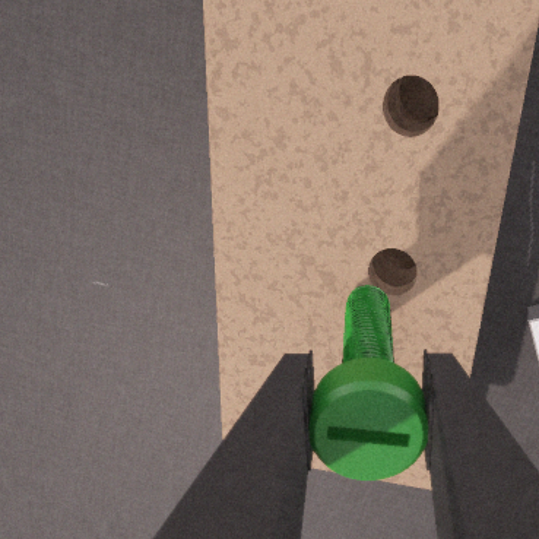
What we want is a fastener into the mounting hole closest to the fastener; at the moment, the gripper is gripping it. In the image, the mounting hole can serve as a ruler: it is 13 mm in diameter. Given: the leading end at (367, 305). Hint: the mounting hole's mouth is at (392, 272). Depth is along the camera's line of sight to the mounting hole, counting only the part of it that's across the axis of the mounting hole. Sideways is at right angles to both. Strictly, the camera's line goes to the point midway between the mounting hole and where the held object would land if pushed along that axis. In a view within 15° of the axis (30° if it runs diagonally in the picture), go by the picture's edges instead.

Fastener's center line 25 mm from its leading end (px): (368, 347)
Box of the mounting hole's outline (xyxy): [368, 248, 417, 295]
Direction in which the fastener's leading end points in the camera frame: [0.00, -0.53, 0.85]
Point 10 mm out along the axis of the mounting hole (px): (386, 286)
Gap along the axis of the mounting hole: 1.2 mm
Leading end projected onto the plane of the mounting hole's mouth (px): (368, 303)

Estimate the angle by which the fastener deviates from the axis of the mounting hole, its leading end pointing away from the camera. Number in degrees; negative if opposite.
4.2

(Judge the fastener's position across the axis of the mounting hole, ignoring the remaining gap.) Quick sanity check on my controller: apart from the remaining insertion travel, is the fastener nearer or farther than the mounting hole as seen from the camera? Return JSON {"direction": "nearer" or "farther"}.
{"direction": "farther"}

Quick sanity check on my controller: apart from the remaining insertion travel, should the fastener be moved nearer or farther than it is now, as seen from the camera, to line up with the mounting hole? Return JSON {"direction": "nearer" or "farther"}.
{"direction": "nearer"}

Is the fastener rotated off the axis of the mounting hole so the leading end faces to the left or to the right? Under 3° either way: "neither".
Left
